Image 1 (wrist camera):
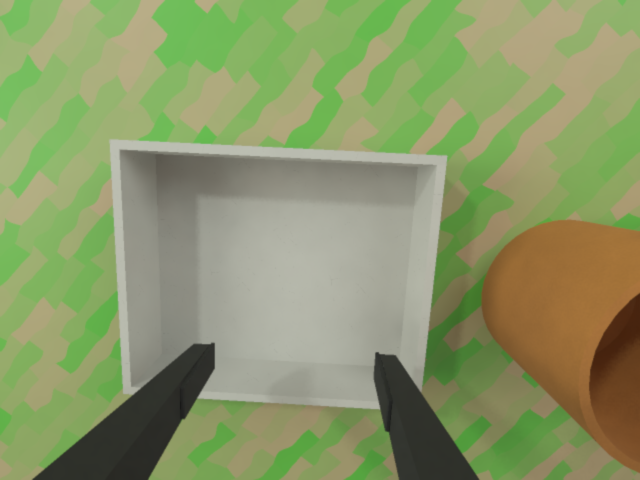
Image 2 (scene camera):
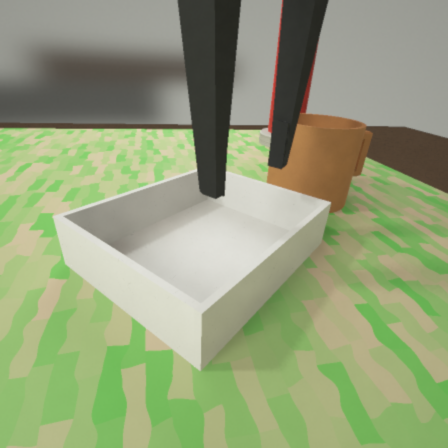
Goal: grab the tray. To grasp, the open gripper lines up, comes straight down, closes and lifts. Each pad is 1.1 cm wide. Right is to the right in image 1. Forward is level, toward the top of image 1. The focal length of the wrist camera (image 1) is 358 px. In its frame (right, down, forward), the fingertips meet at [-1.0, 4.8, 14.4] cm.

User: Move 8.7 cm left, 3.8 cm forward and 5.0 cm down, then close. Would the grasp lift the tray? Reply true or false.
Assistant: true
